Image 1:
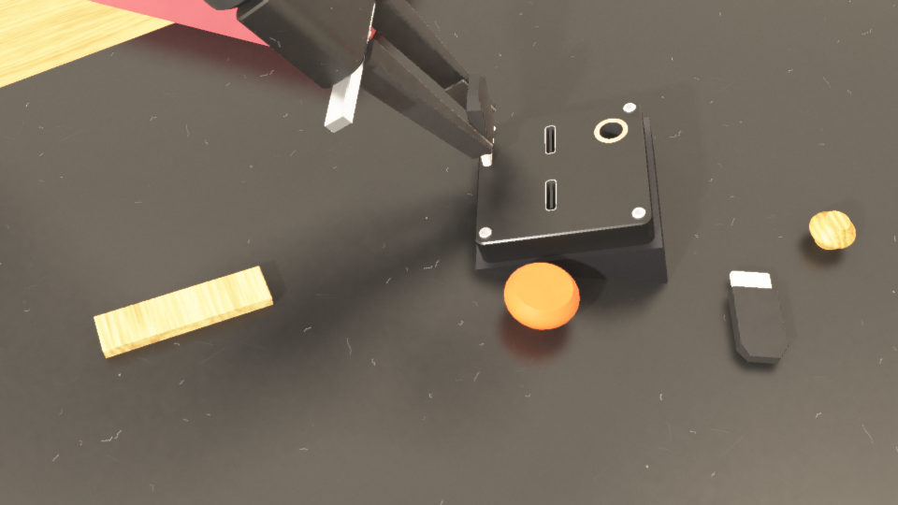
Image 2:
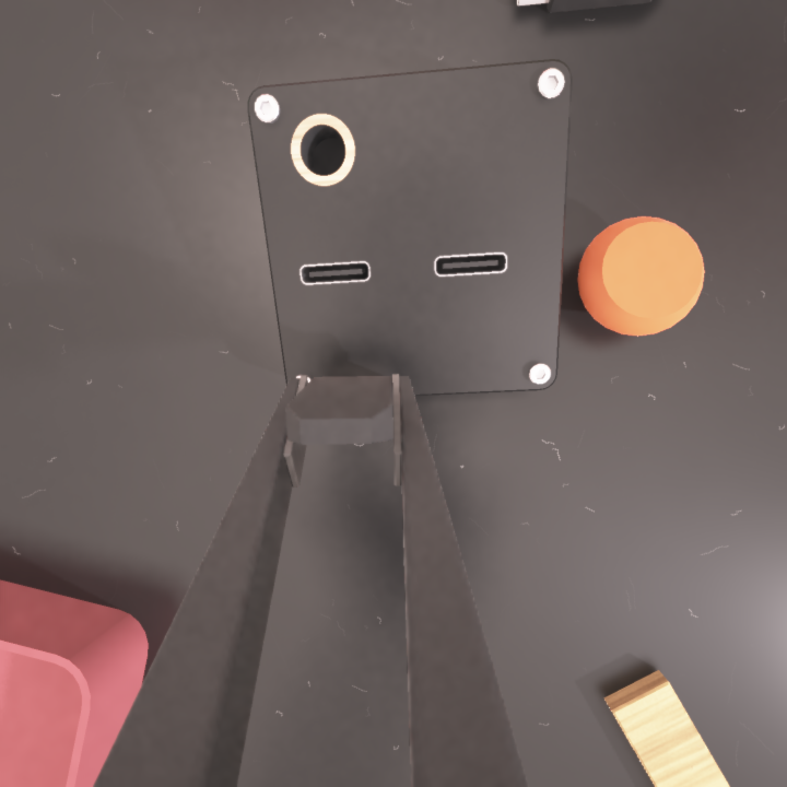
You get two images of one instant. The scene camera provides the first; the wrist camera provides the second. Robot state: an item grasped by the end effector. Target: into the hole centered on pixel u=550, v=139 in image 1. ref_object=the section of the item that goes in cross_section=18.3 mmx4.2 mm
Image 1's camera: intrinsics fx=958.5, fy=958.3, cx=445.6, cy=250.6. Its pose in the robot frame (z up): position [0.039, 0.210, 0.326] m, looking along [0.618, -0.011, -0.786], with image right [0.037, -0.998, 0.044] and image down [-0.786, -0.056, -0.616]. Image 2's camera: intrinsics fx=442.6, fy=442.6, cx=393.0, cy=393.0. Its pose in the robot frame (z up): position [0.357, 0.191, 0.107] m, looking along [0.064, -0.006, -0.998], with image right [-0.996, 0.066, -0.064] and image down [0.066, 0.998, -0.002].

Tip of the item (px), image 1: (488,152)
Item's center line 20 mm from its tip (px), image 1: (482,125)
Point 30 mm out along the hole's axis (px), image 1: (538,95)
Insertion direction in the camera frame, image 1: [0.26, 0.61, 0.75]
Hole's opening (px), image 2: (335,273)
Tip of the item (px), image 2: (356,383)
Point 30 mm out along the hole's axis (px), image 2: (310,279)
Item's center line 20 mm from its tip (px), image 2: (349,398)
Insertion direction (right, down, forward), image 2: [0.05, -0.31, 0.95]
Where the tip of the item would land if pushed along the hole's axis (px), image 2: (356,382)
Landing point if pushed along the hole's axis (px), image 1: (488,153)

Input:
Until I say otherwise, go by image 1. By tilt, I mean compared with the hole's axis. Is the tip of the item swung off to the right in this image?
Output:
No.

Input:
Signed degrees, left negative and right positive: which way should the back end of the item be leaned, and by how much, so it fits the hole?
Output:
-4°

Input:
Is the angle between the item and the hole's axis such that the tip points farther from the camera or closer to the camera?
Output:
Farther

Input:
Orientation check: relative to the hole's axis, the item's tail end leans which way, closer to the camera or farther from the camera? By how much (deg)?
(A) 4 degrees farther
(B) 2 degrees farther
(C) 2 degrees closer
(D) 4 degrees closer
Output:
D

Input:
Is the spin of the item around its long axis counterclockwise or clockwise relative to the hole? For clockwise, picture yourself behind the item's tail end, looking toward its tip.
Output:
Clockwise

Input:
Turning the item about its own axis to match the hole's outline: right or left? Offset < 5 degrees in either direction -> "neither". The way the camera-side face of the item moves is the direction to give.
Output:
neither
